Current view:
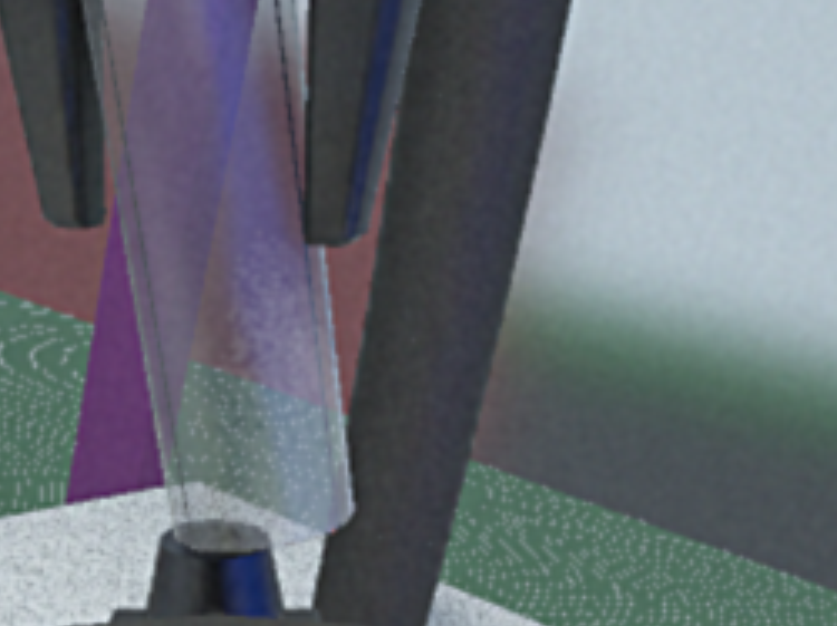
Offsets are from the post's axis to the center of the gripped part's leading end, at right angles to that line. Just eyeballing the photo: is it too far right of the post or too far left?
It's too far right.
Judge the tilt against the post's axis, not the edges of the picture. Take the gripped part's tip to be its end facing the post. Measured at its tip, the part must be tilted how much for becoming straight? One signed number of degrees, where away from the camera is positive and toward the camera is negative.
+3°
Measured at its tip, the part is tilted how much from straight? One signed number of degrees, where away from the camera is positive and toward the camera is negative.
-3°
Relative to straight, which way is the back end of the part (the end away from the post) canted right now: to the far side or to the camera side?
Far side
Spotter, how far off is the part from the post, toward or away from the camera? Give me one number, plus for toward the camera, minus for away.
+2 mm
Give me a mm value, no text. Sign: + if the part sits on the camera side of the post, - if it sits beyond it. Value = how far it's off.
2
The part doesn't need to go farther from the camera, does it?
Yes, it does.
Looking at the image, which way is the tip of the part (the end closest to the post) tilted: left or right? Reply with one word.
right
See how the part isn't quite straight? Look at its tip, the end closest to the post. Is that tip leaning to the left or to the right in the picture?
Right
